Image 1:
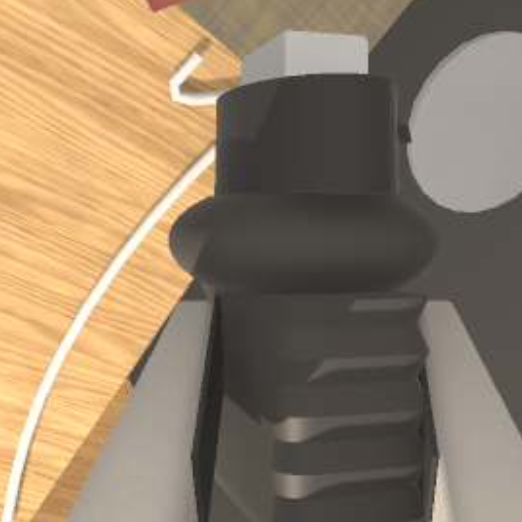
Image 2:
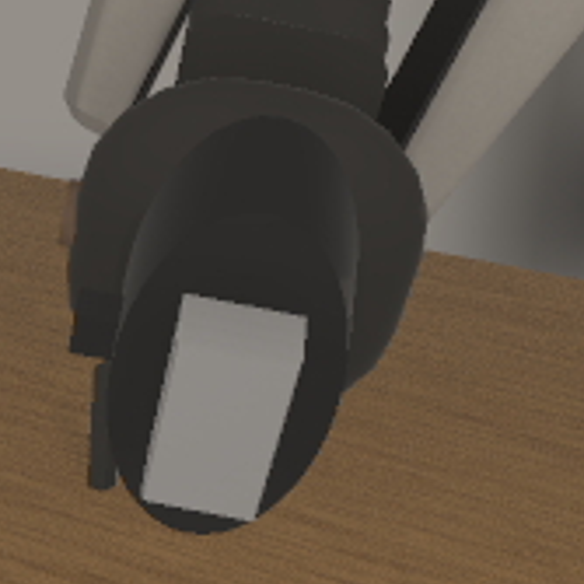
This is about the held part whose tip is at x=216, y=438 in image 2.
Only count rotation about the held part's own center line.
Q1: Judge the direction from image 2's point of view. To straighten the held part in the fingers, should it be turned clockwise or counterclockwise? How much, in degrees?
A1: Clockwise, 19.3 degrees
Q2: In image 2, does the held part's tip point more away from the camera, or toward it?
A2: Toward
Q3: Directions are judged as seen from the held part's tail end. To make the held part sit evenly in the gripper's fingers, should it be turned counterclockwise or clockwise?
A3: Counterclockwise
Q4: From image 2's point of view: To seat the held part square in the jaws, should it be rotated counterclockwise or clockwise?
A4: Clockwise
